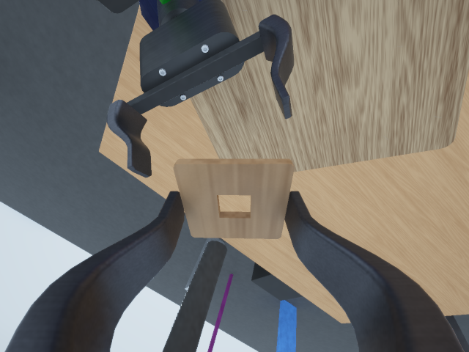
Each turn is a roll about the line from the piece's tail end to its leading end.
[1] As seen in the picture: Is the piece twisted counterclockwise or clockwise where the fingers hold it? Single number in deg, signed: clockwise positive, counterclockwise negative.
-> -2
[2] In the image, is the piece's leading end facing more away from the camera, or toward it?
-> Away
